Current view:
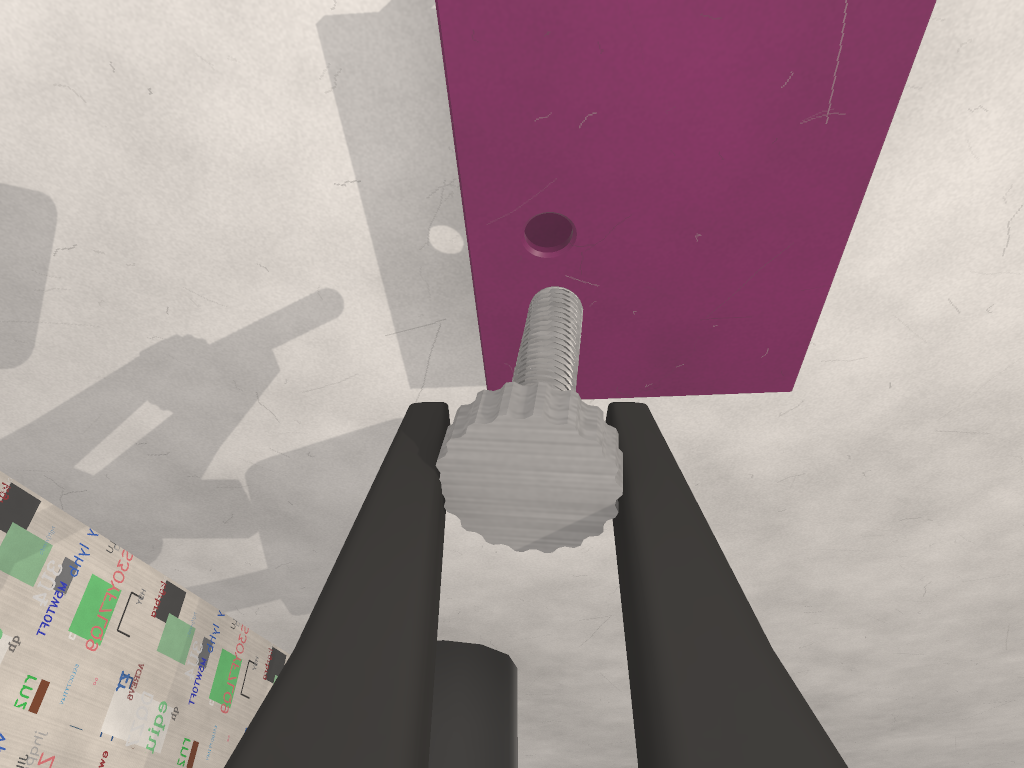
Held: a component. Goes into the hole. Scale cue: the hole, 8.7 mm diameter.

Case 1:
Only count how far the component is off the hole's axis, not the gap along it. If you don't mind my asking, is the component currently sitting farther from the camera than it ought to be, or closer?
closer
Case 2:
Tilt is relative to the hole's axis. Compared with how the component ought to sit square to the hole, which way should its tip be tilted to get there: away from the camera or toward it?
Toward it
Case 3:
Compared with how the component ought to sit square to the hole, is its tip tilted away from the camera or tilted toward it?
Away from the camera
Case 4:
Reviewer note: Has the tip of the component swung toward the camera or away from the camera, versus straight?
The tip has swung 14° away from the camera.
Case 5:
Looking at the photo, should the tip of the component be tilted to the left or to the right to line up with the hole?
To the left.
